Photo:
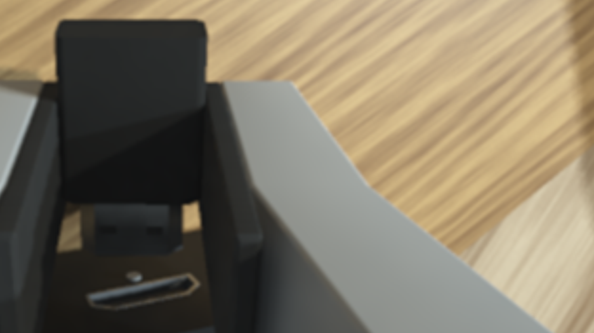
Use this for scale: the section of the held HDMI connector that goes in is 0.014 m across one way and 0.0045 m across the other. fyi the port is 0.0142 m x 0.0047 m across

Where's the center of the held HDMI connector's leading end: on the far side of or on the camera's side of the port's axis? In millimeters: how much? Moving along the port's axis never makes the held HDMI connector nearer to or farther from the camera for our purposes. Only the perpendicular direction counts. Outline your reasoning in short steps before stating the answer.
Tip at x=131, y=246, port at x=145, y=292
Gap along the axis ≈ 5.0 mm
Pushed straight in, it lands at x=134, y=281
Its miss has a component of 11.9 px away from the camera
Scale that way ≈ 3.17 px/mm
Offset = 11.9 / 3.17 = 3.8 mm
Final answer: Far side, 3.8 mm

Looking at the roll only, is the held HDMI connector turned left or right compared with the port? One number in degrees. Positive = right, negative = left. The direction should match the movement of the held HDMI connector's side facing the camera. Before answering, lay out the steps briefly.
Across its tip, its midline runs from x=81, y=246 to x=182, y=247
Matched to the port, that would run from x=82, y=256 to x=178, y=237
So it's rolled about 19° left
Final answer: -19

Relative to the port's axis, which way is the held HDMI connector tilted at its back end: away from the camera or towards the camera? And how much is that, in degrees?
Towards, 15 degrees

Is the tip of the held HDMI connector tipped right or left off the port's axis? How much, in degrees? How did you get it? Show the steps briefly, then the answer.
Tip at x=131, y=246
30 mm back along its center line: x=131, y=40
If it were straight, that would be at x=116, y=30
The difference has a component of 14.3 px right
At about 7.87 px/mm, that's 14.3 / 7.87 = 1.8 mm
Its back end leans asin(1.8 / 30) = 3° that way, so its tip points left
Final answer: Left, 3 degrees

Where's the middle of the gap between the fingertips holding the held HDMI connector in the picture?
x=132, y=143

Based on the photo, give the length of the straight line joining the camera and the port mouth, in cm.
9.4 cm
